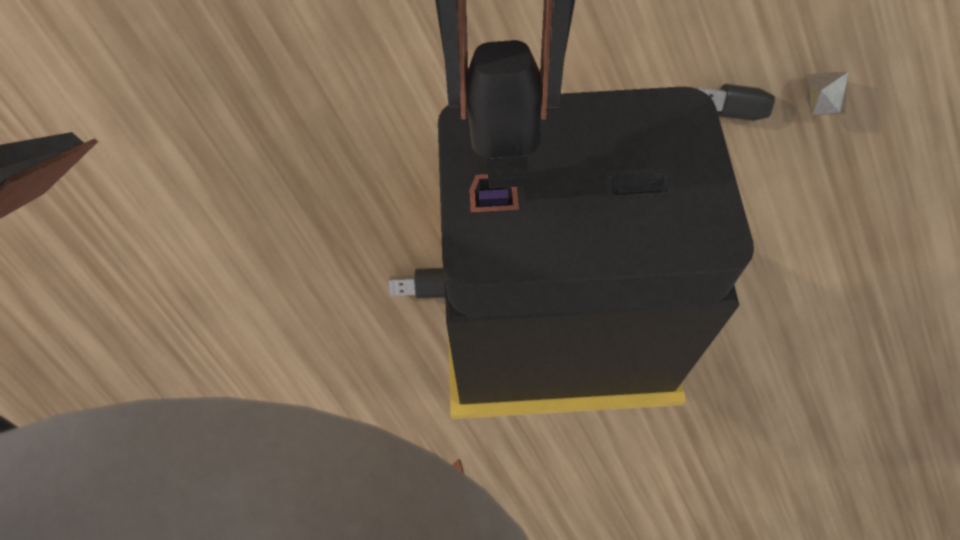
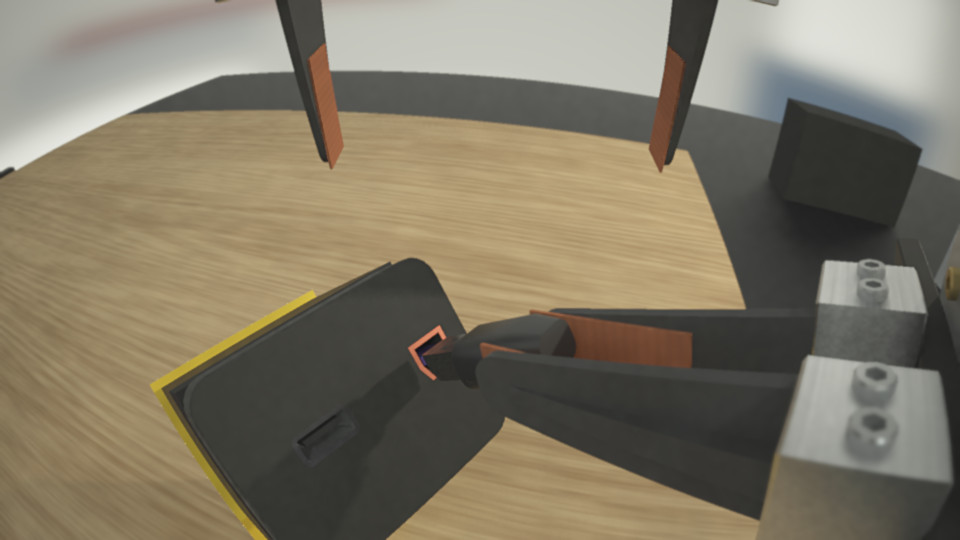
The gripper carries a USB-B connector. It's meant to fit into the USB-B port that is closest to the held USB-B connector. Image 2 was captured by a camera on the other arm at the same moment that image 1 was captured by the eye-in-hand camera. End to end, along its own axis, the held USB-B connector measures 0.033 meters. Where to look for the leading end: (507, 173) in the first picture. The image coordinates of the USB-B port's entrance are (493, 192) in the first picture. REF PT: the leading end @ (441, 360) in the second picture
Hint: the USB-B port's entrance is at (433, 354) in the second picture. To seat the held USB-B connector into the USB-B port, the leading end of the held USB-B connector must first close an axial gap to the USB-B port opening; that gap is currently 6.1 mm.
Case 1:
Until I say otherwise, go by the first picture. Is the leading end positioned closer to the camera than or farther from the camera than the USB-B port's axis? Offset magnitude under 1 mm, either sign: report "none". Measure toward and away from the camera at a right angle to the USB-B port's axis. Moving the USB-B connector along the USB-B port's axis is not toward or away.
none

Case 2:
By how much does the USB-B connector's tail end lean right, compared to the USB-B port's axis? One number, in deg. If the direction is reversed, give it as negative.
-2

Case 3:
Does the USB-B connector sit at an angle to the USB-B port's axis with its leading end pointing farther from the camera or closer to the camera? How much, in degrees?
1° closer

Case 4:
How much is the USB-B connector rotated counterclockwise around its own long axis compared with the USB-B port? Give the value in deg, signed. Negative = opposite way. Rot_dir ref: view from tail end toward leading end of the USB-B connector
-1
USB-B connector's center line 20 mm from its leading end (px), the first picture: (504, 109)
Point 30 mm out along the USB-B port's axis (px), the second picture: (524, 341)
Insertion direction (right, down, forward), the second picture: [-0.63, 0.21, 0.74]
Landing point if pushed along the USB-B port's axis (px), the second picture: (426, 362)
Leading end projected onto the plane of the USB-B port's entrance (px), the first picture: (506, 190)

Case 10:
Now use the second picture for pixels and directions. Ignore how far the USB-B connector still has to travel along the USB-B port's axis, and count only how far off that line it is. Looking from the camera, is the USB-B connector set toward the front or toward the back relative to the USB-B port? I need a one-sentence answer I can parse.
It is set toward the front.

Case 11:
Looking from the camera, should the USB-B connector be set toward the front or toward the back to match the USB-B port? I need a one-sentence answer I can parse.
It should be set toward the back.
